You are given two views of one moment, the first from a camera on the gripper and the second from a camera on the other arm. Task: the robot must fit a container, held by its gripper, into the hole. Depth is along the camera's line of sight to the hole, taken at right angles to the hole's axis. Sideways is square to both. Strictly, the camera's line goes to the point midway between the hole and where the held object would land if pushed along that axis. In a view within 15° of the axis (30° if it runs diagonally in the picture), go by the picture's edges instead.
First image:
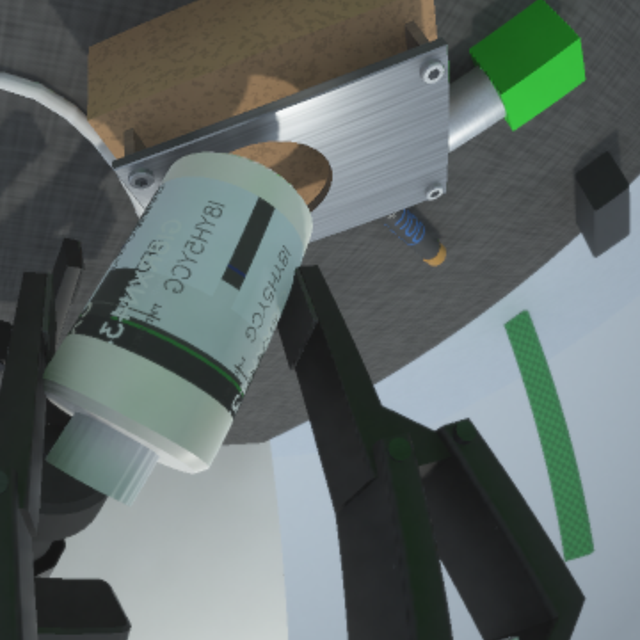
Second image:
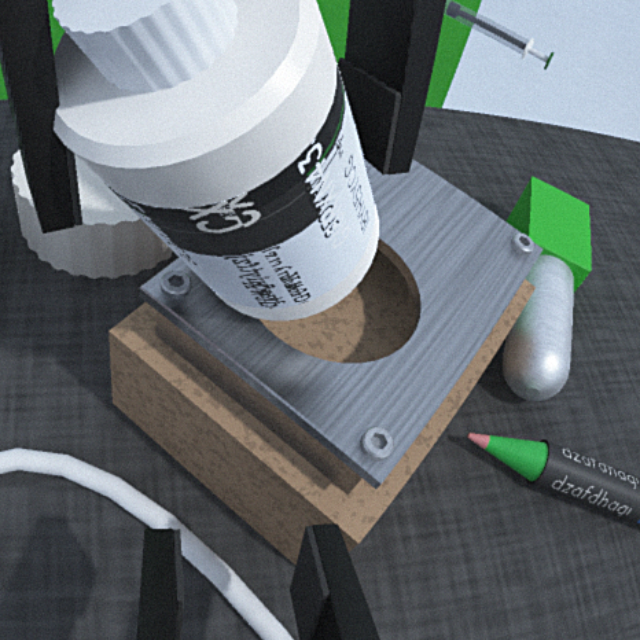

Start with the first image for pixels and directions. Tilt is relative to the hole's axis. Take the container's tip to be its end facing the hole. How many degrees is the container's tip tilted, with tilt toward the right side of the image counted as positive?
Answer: 31°

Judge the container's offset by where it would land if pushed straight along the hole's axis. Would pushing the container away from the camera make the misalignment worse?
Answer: No

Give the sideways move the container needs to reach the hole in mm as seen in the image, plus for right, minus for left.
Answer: +6 mm

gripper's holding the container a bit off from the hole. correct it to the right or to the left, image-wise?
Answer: to the right

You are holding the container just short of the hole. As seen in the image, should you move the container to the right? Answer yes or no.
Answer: Yes
